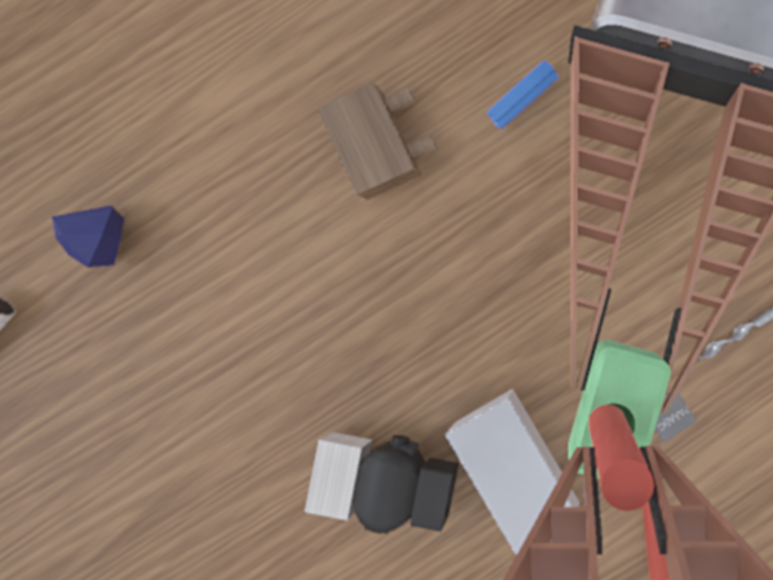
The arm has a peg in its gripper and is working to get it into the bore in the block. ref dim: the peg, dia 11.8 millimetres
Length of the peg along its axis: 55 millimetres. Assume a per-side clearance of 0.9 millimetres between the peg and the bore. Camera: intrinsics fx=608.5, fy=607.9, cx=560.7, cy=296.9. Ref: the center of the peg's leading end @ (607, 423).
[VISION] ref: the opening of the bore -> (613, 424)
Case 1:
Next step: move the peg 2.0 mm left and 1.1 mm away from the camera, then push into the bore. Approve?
No. That move goes the wrong way. Move the peg 2.0 mm right and 1.1 mm away from the camera. Then slide it straight in.
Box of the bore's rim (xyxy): [592, 403, 635, 445]
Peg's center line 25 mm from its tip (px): (614, 446)
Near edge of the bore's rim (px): (608, 403)
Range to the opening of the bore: 19.7 cm
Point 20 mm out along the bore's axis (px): (619, 443)
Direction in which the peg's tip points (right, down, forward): [-0.01, -0.05, 1.00]
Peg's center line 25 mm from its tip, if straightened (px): (612, 446)
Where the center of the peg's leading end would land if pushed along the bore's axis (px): (606, 422)
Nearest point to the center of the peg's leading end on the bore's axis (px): (613, 424)
